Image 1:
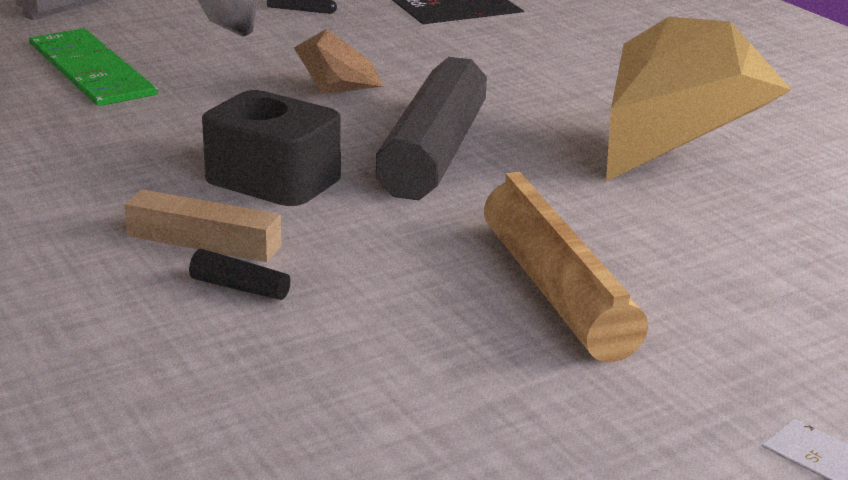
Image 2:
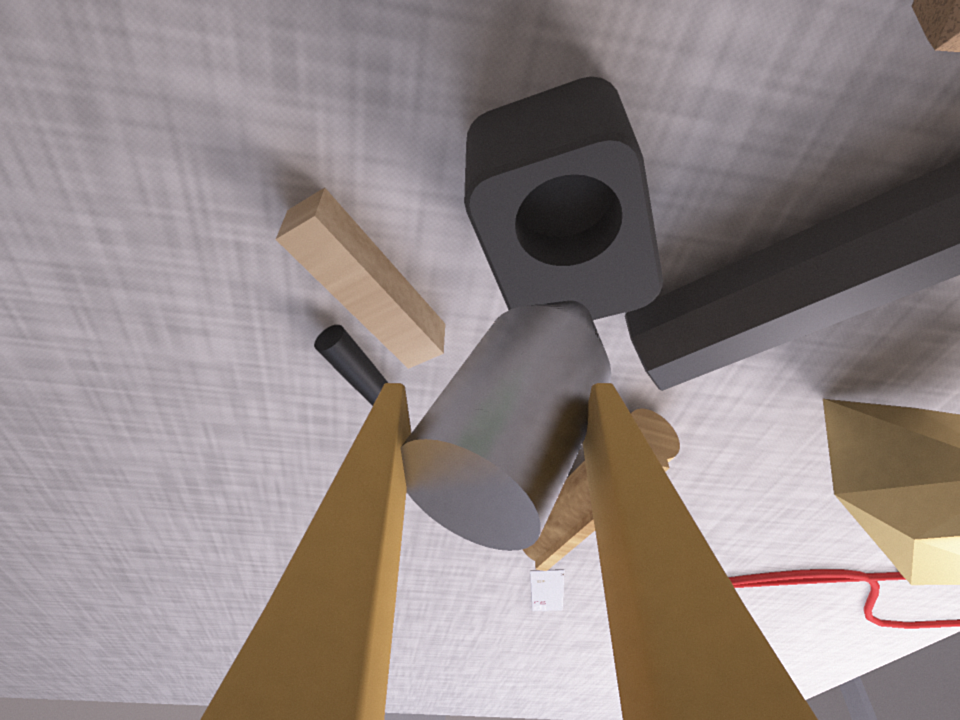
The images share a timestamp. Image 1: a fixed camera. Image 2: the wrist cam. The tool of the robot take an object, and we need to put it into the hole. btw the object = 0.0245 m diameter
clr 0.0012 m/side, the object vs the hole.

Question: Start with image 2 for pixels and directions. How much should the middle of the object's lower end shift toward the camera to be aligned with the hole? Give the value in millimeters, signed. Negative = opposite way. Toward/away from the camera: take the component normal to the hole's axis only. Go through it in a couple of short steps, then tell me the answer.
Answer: Image 2: tip at (573, 315), hole at (568, 223)
Image 1: tip at (246, 31), hole at (258, 108)
Let g be the gap along the axis, d the offset away from image 2's camera, and s the offset to the right in image 2
s ≈ -2.3 mm
In image 2 it looks 18.2 mm out along the axis: 0.57 g + 0.82 d + 0.01 s = 18.2
In image 1 it looks 35.1 mm out along the axis: 0.92 g - 0.26 d + 0.29 s = 35.1
Solving: g = 37.7 mm, d = -4.0 mm
Final answer: -4.0
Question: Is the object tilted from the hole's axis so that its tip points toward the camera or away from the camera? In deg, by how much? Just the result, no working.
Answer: away, 10°
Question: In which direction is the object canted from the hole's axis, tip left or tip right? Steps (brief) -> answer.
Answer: Tip at (573, 315)
30 mm back along its center line: (513, 416)
If it were straight, that would be at (593, 436)
The difference has a component of 75.1 px left
At about 5.94 px/mm, that's 75.1 / 5.94 = 12.6 mm
Its rear end leans asin(12.6 / 30) = 25° that way, so its tip points right
Final answer: right
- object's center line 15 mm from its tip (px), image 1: (232, 5)
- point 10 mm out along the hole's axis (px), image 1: (258, 88)
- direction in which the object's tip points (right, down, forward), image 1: [0.34, 0.67, 0.66]
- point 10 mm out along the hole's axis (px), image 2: (572, 247)
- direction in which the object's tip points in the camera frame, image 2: [0.45, -0.62, 0.65]
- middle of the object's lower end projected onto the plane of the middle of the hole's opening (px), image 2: (557, 212)
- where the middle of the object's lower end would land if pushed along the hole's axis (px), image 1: (249, 108)
